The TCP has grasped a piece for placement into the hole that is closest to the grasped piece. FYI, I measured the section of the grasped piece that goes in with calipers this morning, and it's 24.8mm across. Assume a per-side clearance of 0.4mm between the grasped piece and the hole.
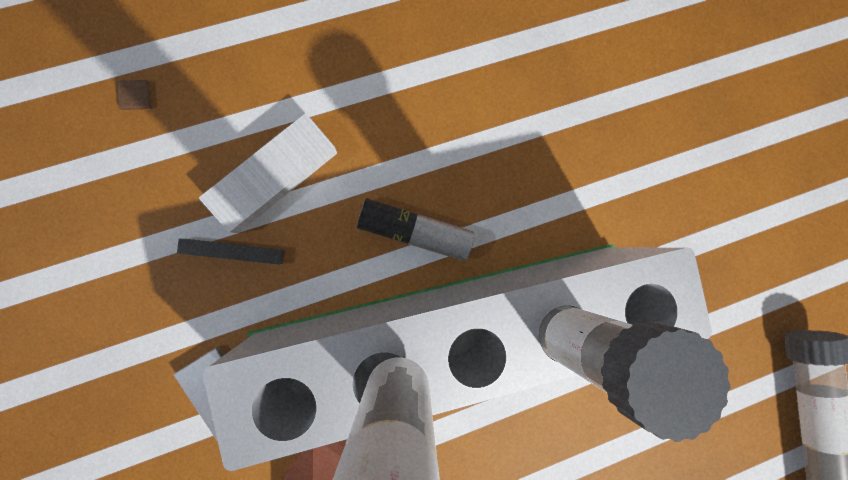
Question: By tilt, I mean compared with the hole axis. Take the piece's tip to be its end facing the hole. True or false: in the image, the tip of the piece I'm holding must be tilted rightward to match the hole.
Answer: False
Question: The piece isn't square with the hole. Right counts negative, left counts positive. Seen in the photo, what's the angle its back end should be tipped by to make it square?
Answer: -5°
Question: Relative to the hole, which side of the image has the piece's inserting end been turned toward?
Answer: Right
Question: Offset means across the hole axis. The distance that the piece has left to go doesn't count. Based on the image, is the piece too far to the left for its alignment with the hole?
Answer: No
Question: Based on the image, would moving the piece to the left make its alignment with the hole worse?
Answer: No
